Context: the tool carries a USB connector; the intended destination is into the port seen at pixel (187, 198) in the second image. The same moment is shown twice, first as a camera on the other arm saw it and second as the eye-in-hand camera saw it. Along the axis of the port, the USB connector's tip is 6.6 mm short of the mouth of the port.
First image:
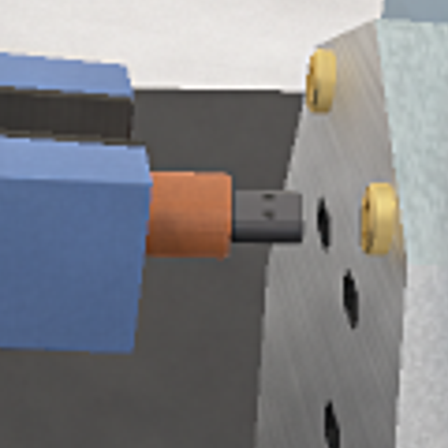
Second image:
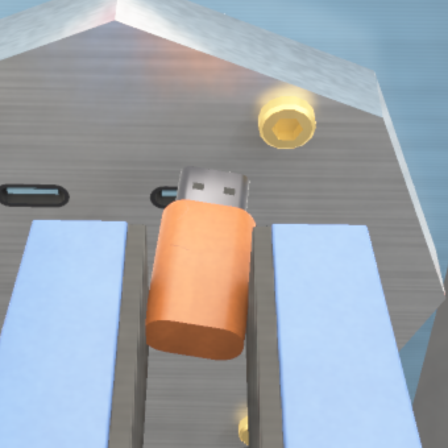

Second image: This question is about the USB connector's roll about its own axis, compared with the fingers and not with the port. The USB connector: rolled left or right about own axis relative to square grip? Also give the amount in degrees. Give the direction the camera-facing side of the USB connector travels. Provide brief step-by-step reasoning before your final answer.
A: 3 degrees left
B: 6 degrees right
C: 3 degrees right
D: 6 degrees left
Across its tip, its midline runs from (181, 170) to (249, 181)
Square in the fingers, that would run from (181, 173) to (249, 178)
So it's rolled about 6° right
So: B
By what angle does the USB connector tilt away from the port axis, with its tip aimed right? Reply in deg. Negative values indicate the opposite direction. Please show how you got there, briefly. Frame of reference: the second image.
Tip at (215, 175)
20 mm back along its center line: (197, 309)
If it were straight, that would be at (215, 299)
The difference has a component of 17.7 px left
At about 9.42 px/mm, that's 17.7 / 9.42 = 1.9 mm
Its back end leans asin(1.9 / 20) = 5° that way, so its tip points right
So: 5
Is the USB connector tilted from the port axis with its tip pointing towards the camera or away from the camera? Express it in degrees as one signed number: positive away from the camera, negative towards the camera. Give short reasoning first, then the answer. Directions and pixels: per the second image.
If it were straight, the USB connector would be seen about 41° from end-on
It's seen about 46° from end-on
Its back end leans 46 - 41 = 5° away from the camera, so its tip points towards the camera
So: -5
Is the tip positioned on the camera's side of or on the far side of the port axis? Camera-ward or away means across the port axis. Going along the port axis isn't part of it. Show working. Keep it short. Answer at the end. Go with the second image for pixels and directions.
The second image: tip at (215, 175), port at (187, 198)
The first image: tip at (302, 218), port at (351, 299)
Let g be the gap along the axis, d the offset away from the second image's camera, and s the offset to the right in the second image
s ≈ 3.4 mm
In the second image it looks -2.7 mm out along the axis: 0.67 g + 0.74 d - 0.01 s = -2.7
In the first image it looks 5.3 mm out along the axis: 0.98 g + 0.07 d - 0.17 s = 5.3
Solving: g = 6.7 mm, d = -9.7 mm
So: camera's side
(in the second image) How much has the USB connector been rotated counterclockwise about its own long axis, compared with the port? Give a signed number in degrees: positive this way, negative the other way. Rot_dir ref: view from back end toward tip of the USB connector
-7
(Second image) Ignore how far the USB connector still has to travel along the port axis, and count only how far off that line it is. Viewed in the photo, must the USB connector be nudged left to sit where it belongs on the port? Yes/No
Yes
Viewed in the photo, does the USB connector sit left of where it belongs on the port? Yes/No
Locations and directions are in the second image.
No
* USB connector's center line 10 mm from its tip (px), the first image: (199, 215)
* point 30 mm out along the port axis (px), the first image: (50, 277)
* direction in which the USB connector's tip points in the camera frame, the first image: [1.00, 0.03, 0.00]
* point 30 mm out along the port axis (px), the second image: (182, 381)
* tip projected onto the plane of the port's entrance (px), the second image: (215, 141)
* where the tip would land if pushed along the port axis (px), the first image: (368, 223)
